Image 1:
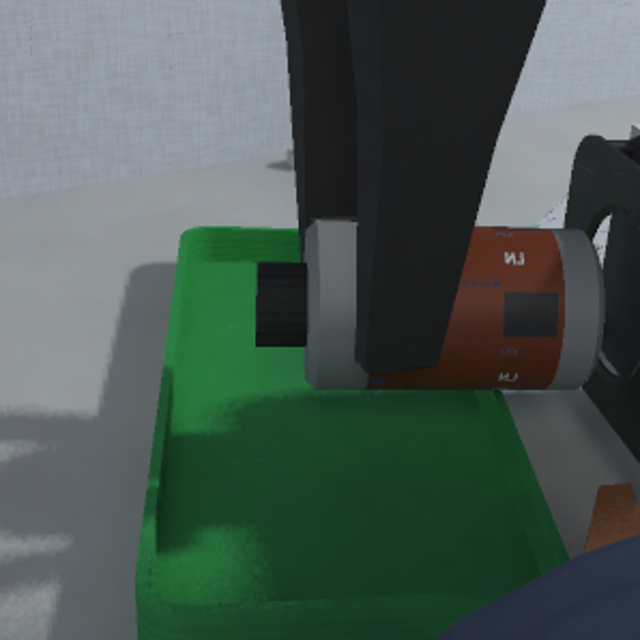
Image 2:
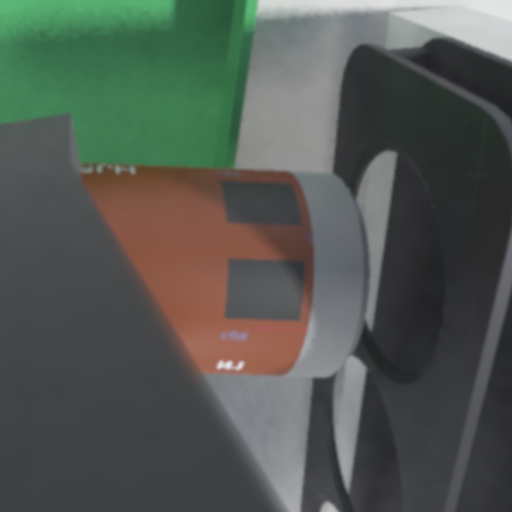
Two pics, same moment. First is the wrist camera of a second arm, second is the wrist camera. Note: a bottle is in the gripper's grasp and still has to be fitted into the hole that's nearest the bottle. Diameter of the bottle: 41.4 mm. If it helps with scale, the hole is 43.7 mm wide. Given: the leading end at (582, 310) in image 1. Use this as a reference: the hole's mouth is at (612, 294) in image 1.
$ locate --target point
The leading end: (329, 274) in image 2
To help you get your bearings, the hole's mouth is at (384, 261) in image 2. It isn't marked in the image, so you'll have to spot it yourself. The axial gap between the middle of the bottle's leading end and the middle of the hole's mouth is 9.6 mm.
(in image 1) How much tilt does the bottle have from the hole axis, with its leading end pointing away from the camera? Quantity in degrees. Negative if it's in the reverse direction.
-6.5

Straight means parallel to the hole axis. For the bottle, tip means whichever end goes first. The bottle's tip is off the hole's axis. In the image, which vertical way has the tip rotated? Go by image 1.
Down

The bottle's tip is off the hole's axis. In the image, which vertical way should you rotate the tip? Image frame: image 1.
Up

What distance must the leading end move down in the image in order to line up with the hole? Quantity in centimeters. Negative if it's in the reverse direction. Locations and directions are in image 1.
-0.37

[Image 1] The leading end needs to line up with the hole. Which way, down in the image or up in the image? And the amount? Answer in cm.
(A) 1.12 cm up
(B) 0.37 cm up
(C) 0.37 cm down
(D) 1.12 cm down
B

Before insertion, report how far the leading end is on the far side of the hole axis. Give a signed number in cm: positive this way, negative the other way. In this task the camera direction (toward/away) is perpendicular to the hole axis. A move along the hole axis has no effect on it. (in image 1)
-0.22

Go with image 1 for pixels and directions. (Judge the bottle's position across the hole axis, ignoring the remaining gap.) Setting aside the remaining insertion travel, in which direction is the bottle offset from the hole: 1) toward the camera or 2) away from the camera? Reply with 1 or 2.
1
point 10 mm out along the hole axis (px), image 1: (577, 295)
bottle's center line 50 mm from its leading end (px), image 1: (390, 306)
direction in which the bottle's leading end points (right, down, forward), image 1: [0.97, 0.00, 0.24]
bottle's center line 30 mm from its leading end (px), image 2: (183, 268)
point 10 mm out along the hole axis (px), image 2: (333, 265)
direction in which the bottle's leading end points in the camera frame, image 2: [1.00, 0.04, 0.01]
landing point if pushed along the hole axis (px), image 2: (377, 271)
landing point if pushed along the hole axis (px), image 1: (616, 308)

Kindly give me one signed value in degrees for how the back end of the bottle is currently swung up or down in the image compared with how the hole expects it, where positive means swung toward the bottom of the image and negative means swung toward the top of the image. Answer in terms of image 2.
-6.2°
